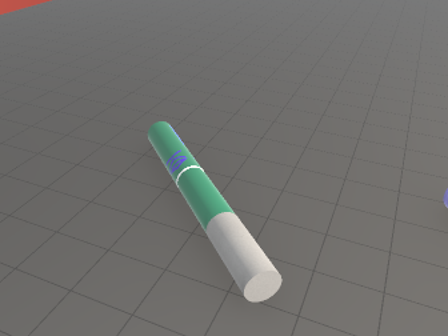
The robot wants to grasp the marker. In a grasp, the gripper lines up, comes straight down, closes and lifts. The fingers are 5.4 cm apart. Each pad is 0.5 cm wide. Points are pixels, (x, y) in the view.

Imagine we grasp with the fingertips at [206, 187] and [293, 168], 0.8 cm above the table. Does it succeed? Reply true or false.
false
